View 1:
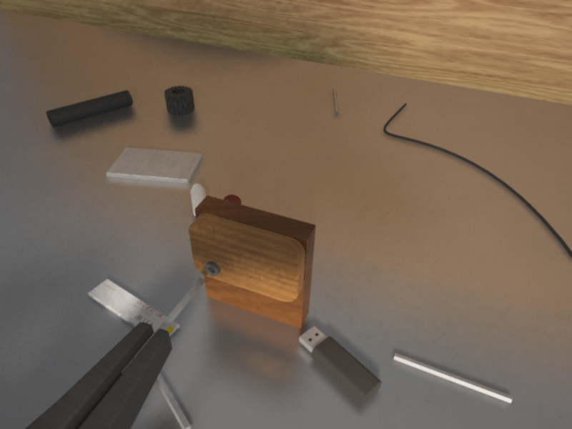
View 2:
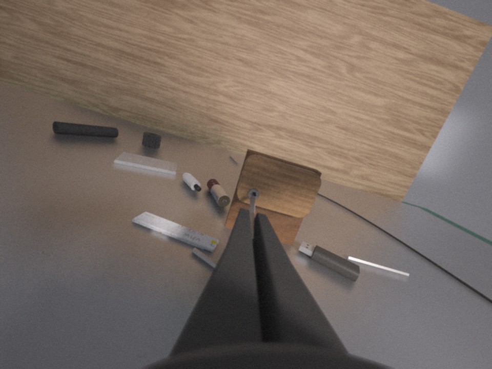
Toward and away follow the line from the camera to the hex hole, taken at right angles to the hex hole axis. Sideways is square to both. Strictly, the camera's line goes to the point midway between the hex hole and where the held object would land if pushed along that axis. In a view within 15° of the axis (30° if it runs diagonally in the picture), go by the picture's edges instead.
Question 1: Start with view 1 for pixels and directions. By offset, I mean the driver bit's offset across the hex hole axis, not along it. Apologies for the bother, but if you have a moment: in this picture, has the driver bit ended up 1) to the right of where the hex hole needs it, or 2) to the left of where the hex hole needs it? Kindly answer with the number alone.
2

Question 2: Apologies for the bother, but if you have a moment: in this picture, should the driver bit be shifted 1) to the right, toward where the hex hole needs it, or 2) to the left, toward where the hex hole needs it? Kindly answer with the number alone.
1

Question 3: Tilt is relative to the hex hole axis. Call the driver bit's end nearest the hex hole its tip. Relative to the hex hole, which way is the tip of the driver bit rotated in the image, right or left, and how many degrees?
Right, 3 degrees

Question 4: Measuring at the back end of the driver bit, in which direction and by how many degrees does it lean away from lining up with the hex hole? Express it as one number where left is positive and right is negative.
+3°
